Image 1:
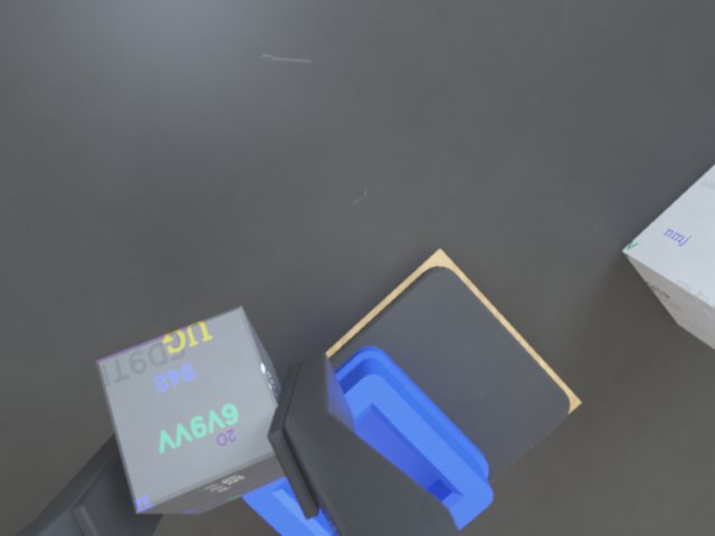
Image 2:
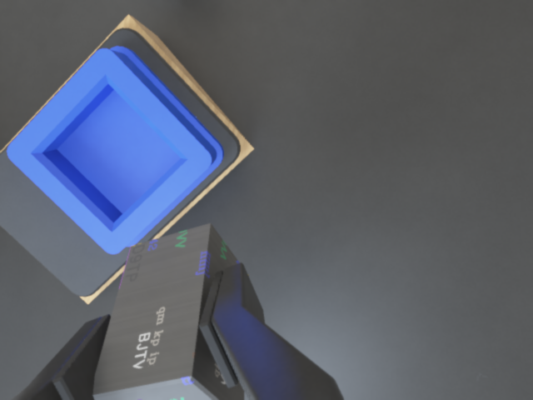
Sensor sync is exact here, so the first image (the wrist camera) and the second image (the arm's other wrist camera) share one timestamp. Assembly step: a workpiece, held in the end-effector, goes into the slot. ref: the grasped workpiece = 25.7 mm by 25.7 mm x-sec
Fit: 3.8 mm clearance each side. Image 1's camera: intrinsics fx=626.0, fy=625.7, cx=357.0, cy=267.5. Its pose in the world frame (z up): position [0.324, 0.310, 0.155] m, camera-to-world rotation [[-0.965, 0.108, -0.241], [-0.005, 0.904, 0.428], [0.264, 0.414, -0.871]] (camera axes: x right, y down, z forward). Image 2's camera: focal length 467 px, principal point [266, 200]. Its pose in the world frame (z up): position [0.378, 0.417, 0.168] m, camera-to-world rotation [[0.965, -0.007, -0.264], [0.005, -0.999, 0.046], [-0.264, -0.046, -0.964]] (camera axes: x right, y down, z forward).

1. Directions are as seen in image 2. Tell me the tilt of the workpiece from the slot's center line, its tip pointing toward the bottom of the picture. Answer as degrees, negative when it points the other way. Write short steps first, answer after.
Tip at [192, 259]
30 mm back along its center line: [178, 353]
If it were straight, that would be at [169, 303]
The difference has a component of 59.3 px toward the bottom of the picture
At about 3.77 px/mm, that's 59.3 / 3.77 = 15.7 mm
Its tail end leans asin(15.7 / 30) = 32° that way, so its tip points toward the top of the picture
Final answer: -32
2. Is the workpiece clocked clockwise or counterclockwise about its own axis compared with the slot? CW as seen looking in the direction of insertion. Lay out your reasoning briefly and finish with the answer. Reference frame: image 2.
Across its tip, its midline runs from [157, 269] to [229, 249]
Matched to the slot, that would run from [166, 276] to [219, 241]
So it's rolled about 21° clockwise
Final answer: Clockwise
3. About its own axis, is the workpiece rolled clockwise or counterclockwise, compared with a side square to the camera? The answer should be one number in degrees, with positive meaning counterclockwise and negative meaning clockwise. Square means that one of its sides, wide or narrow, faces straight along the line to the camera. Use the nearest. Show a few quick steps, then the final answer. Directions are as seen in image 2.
Across its tip, its midline runs from [157, 269] to [229, 249]
Square to the camera, that would run from [150, 254] to [232, 264]
So it's rolled about 34° counterclockwise
Final answer: 34
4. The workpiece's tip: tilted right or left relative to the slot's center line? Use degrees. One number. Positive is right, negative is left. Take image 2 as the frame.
-1
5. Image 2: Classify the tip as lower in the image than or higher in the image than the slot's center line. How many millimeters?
Lower, 27.9 mm
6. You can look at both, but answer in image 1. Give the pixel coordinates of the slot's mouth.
[368, 494]
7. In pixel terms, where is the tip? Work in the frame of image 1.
[237, 435]
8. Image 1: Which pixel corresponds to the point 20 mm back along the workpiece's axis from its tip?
[220, 423]
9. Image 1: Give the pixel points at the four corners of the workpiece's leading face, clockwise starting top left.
[171, 405], [270, 366], [306, 465], [202, 509]
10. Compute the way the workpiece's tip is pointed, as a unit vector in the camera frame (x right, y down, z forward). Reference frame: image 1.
[-0.01, 0.37, 0.93]
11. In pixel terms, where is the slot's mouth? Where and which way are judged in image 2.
[108, 156]
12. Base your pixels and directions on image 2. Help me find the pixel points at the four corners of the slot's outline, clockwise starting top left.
[106, 83], [179, 158], [111, 224], [38, 153]
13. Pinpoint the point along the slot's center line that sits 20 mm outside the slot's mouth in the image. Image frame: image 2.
[84, 165]
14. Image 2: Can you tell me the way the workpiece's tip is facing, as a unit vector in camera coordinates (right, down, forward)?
[0.01, -0.70, 0.72]
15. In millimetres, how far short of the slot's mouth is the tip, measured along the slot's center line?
22.1 mm
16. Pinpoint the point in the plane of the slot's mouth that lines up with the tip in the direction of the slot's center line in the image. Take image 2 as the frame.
[203, 237]
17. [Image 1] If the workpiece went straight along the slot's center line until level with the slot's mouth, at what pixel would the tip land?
[251, 398]
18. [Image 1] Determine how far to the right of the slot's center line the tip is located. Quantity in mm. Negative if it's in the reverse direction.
-33.7
